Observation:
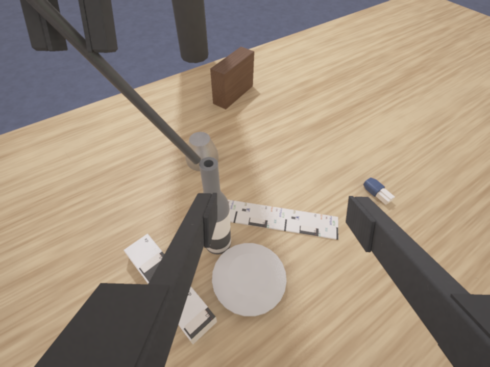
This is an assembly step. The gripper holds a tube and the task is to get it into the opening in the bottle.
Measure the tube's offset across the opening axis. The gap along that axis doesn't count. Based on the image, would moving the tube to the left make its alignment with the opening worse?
Yes

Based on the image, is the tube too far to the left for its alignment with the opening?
Yes

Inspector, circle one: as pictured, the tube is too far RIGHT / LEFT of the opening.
Left

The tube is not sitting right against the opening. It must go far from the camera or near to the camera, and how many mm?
Near to the camera, by 2 mm.

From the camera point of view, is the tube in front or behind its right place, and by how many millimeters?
Behind, 2 mm

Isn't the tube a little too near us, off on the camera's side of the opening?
No

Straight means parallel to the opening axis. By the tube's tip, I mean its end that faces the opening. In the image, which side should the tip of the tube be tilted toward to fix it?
Left
